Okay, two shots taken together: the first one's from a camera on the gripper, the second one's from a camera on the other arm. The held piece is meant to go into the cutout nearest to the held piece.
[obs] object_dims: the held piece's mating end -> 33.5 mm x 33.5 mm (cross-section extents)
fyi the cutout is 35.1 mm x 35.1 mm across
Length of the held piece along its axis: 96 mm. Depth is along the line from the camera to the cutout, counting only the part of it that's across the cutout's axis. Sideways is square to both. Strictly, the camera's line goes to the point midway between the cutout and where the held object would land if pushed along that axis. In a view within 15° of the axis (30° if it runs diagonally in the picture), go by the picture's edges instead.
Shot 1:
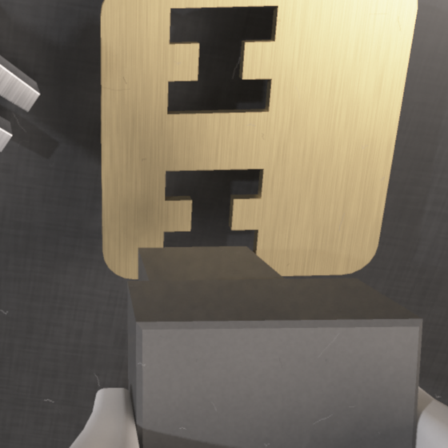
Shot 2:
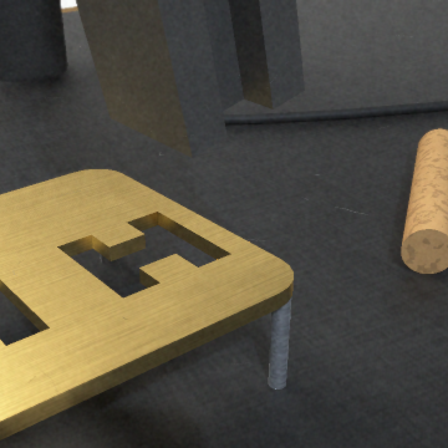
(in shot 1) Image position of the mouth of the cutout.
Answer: [211, 215]
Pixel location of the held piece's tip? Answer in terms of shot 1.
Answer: [191, 299]
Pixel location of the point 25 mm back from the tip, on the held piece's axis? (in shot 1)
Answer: [205, 324]
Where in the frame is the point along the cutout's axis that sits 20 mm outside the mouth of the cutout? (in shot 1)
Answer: [223, 237]
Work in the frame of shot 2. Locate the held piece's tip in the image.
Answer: [203, 104]
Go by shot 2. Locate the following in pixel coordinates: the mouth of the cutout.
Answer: [142, 250]
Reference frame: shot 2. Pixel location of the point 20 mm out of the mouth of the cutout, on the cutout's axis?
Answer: [137, 183]
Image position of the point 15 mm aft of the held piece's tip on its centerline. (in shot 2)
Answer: [191, 44]
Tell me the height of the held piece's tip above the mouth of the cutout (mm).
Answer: 41.5
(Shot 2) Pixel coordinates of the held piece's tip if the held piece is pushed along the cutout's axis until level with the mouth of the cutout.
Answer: [205, 256]
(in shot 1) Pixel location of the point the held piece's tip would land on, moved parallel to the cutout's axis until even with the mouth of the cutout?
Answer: [172, 244]
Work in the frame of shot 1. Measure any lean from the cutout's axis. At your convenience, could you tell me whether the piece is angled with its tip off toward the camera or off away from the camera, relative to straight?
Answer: Away
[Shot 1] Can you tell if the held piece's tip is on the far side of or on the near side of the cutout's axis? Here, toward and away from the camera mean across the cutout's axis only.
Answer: Far side
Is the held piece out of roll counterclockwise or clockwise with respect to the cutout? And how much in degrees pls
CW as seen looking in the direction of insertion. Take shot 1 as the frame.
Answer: 0°
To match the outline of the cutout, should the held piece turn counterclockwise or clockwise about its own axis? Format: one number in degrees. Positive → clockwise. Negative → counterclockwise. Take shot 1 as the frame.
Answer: 0
